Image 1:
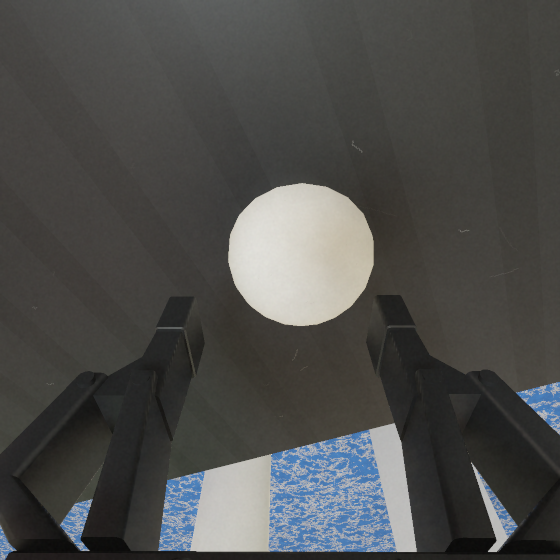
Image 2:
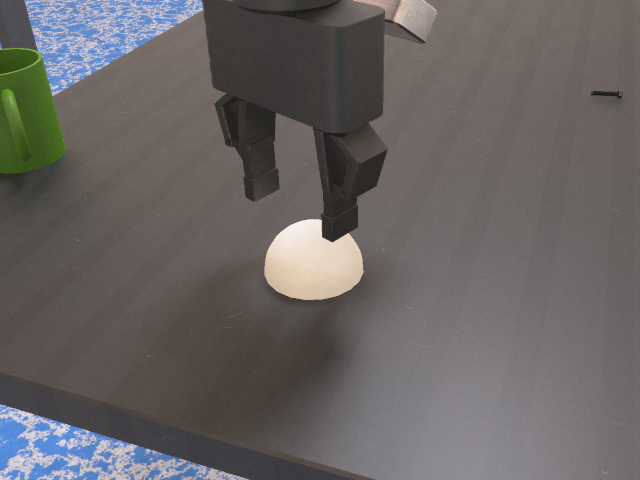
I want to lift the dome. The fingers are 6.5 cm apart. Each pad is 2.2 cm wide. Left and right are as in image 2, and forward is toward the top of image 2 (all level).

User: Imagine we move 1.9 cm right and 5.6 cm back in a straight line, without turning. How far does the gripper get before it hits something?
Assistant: All the way
